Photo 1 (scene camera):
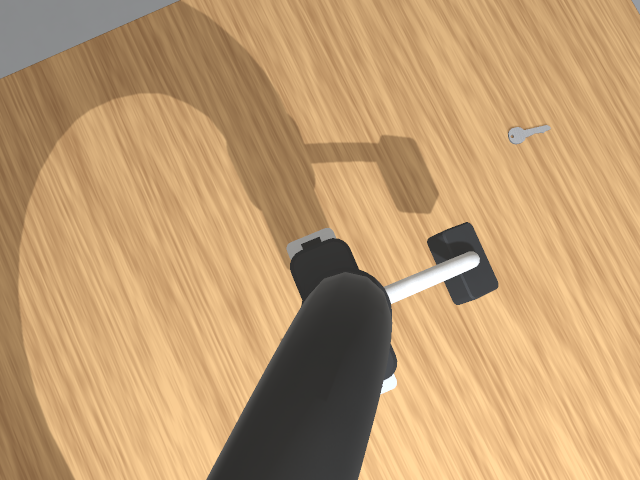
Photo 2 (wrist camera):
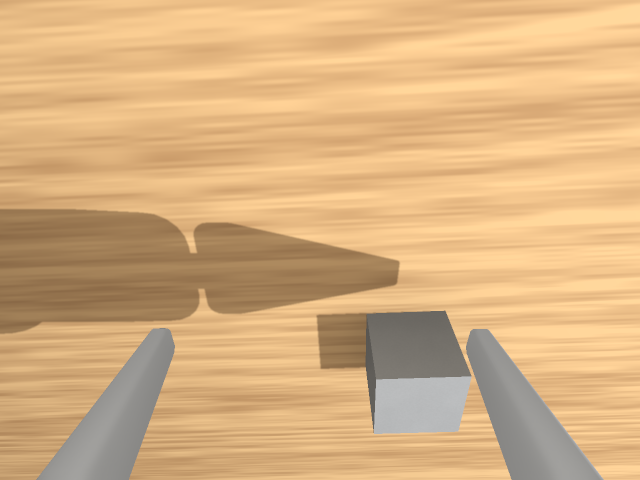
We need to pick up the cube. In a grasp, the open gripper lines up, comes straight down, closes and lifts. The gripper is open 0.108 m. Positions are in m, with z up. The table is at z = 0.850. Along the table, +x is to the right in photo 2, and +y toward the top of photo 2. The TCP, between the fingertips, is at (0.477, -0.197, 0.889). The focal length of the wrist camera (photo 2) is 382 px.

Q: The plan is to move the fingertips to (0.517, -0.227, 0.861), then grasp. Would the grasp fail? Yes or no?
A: No

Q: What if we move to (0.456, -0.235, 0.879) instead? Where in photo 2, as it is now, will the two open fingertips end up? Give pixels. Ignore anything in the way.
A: (150, 382) and (394, 383)

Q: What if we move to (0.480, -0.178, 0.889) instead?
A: (168, 300) and (486, 301)
